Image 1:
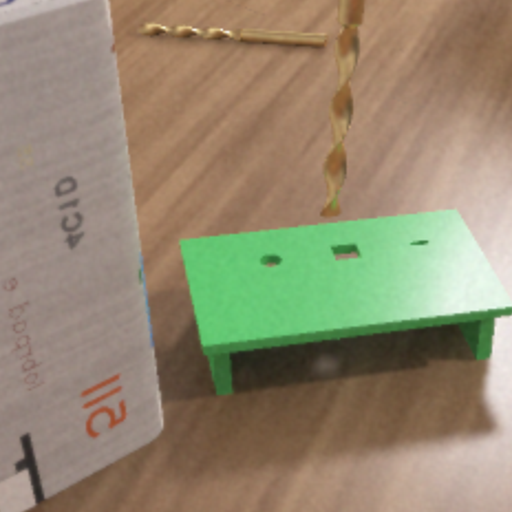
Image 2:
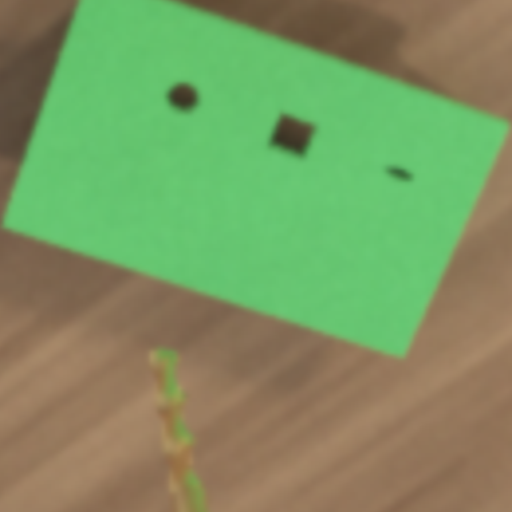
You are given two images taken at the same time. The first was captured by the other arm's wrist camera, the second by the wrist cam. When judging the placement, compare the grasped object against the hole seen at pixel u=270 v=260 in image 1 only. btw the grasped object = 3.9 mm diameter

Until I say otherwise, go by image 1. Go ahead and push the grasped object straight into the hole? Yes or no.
No. Tilt the grasped object's back end 5° to the left and 2° toward the viewer, pivoting on its leading end. Shift the grasped object 11 mm to the left and 23 mm away from the viewer. Then push it straight in.
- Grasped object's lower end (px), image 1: [330, 214]
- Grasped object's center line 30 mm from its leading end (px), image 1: [348, 36]
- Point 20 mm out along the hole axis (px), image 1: [266, 168]
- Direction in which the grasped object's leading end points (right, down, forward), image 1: [-0.09, 0.78, 0.62]
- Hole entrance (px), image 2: [182, 98]
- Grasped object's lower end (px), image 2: [164, 355]
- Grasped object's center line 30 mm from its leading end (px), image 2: [186, 488]
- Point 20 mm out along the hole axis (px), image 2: [181, 153]
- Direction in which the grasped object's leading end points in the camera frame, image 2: [-0.10, -0.42, 0.90]
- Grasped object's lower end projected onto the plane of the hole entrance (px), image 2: [167, 275]
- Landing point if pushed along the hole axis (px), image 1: [330, 327]
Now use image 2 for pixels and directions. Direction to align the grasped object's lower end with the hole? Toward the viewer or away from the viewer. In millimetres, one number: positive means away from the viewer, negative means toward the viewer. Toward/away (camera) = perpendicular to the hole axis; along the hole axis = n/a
-25
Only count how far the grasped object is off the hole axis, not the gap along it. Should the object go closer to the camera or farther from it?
Closer
